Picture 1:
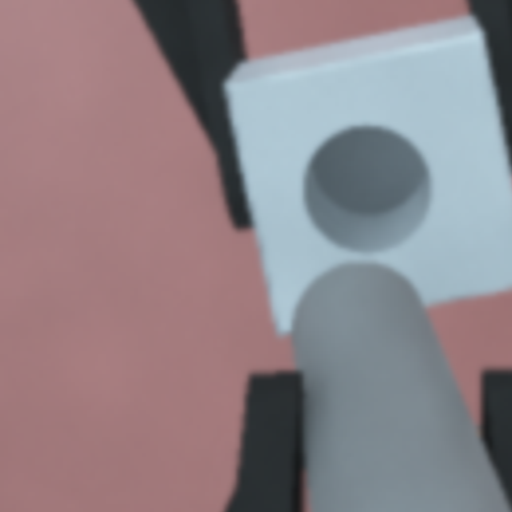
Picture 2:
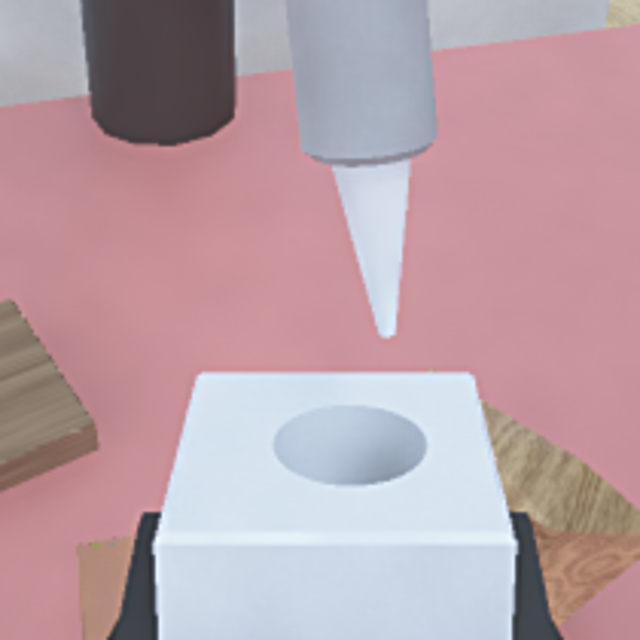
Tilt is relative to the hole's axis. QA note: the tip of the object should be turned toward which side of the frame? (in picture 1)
Right
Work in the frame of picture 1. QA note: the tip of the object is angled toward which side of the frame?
Left
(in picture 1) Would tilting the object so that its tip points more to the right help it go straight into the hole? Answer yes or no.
yes
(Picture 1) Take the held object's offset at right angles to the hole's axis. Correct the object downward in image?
No
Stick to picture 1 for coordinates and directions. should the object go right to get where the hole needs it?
yes
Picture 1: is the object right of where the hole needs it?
no
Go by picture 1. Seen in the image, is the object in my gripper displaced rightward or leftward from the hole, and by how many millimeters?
Leftward, 2.3 mm
